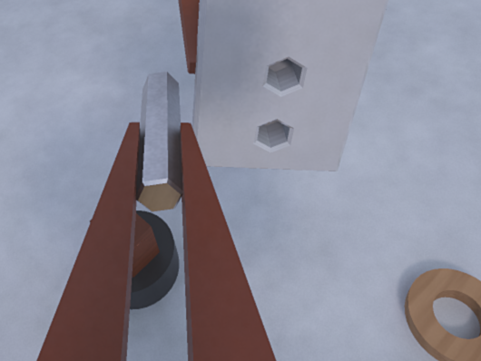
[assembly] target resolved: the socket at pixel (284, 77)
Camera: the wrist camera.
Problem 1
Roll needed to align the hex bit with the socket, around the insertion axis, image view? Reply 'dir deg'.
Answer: ccw 19
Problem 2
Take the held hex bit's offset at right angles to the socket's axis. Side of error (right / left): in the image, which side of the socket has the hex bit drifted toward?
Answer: Left
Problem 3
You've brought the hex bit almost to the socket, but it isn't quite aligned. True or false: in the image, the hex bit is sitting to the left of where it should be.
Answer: True
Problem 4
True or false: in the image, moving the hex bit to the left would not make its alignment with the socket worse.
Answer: False
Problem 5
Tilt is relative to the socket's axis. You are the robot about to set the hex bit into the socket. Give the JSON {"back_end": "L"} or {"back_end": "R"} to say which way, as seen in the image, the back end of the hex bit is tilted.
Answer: {"back_end": "R"}
